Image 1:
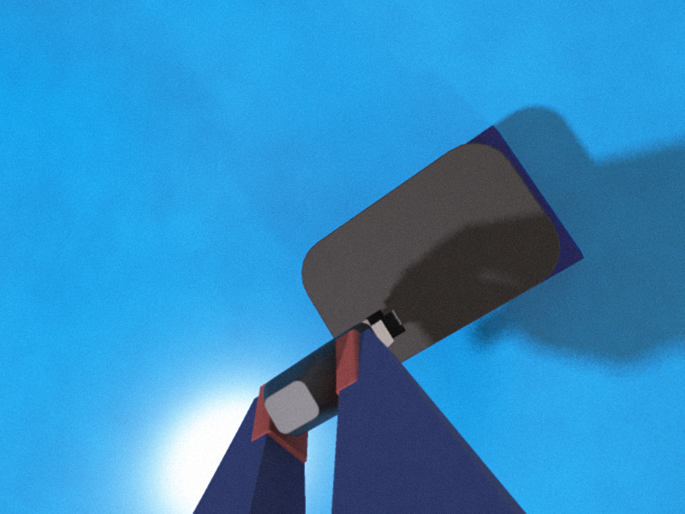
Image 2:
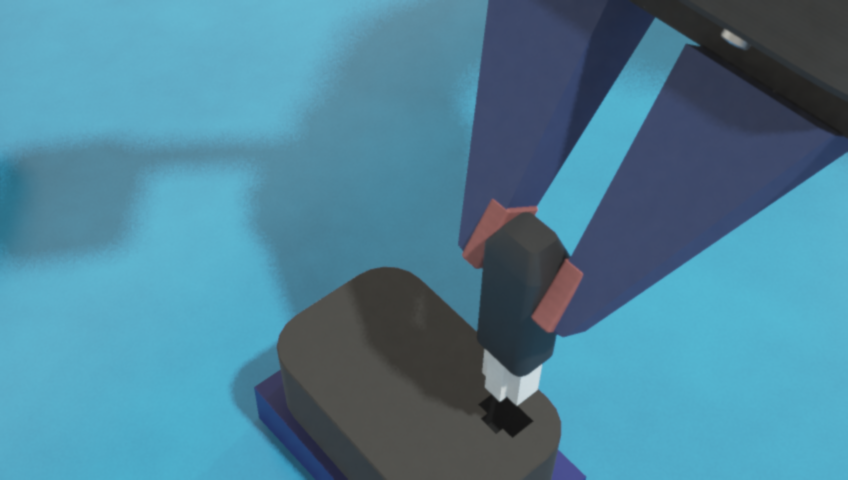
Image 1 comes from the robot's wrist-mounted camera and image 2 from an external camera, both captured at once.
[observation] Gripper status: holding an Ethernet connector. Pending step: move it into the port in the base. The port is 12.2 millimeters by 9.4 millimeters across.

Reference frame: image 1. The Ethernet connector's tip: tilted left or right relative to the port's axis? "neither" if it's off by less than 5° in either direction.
neither

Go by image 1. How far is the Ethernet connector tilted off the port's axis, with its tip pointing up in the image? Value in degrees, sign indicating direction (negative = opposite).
0.1
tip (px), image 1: (370, 340)
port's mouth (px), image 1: (383, 330)
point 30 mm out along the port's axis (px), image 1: (353, 355)
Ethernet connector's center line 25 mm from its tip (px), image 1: (341, 364)
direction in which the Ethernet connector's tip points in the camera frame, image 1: [0.31, -0.06, 0.95]
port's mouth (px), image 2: (505, 412)
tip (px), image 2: (509, 381)
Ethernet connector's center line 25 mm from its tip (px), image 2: (518, 318)
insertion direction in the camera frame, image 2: [-0.01, 0.64, 0.77]
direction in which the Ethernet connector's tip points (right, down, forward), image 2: [-0.01, 0.64, 0.77]
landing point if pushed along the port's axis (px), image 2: (505, 412)
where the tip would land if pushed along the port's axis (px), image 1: (382, 330)

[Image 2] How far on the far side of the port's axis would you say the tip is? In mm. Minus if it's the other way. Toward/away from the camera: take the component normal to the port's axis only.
0.0
